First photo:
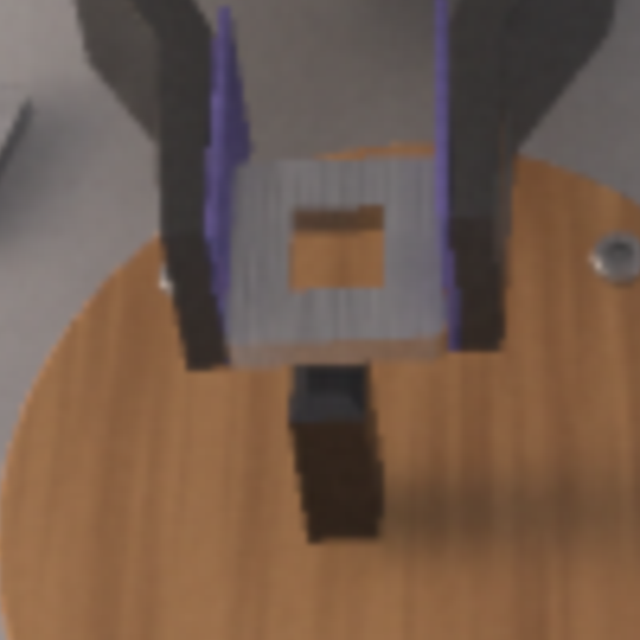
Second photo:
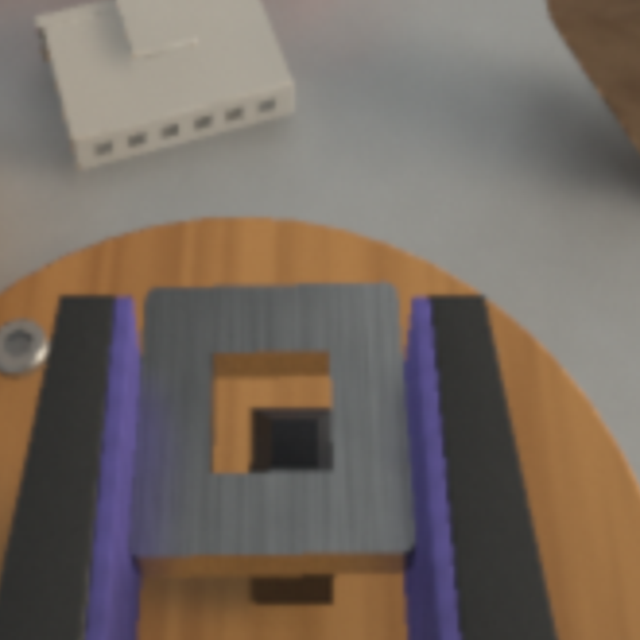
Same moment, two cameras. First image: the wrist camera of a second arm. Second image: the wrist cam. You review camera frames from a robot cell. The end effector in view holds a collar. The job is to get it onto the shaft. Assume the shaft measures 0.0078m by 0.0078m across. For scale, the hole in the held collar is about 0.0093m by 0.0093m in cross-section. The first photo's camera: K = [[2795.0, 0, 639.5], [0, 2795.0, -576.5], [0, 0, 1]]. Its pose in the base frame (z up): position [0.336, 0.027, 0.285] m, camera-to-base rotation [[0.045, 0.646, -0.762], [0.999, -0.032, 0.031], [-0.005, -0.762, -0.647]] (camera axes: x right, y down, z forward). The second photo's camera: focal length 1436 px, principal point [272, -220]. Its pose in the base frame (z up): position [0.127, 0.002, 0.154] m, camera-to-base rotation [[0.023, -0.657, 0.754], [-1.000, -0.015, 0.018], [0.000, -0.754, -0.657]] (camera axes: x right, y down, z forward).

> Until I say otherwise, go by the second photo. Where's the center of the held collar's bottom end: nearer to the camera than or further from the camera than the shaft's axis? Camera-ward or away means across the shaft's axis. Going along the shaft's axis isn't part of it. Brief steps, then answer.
The second photo: bottom at [273, 435], shaft at [294, 442]
The first photo: bottom at [338, 272], shaft at [327, 375]
Let g be the gap along the axis, d the offset away from the second photo's camera, and s the offset to the right in the second photo
s ≈ -1.8 mm
In the second photo it looks 0.5 mm out along the axis: 0.41 g + 0.91 d + 0.01 s = 0.5
In the first photo it looks 9.3 mm out along the axis: 0.52 g - 0.84 d + 0.14 s = 9.3
Solving: g = 11.2 mm, d = -4.5 mm
=> nearer
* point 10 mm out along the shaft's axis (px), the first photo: [319, 319]
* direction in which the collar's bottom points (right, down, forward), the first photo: [-0.04, 0.77, 0.63]
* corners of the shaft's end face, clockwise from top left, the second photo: [271, 418], [318, 419], [318, 466], [270, 465]
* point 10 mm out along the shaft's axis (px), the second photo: [296, 386]
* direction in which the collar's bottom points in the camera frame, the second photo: [0.04, 0.74, 0.67]
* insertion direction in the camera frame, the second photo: [0.00, 0.75, 0.66]
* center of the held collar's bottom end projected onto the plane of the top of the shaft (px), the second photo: [273, 495]
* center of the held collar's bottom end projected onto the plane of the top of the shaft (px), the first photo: [346, 334]
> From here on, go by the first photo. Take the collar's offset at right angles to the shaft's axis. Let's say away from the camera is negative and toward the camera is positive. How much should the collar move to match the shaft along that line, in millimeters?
+4.1 mm
